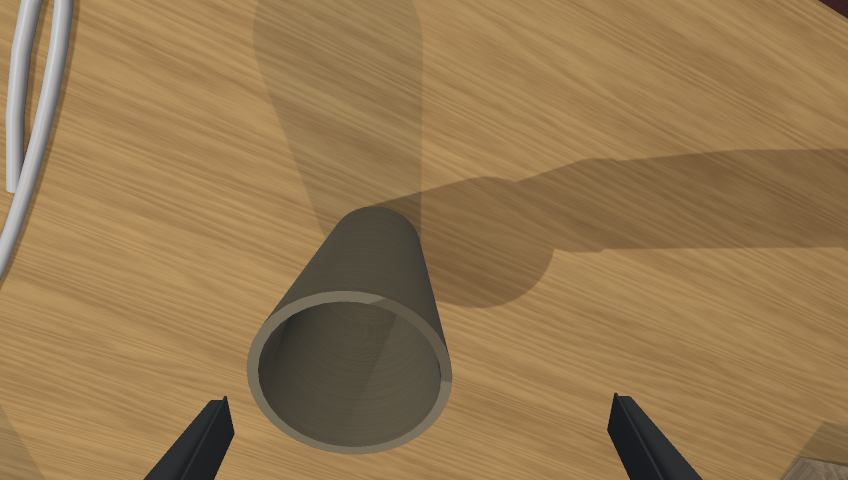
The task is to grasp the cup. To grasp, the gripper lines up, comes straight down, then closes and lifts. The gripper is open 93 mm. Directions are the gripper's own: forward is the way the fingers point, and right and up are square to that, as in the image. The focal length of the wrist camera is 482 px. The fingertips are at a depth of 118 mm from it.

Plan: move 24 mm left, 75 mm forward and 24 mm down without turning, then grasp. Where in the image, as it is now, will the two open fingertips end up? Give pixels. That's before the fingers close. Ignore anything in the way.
[246, 325] and [475, 323]

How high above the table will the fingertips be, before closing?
50 mm

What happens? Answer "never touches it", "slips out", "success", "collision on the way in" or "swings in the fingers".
success
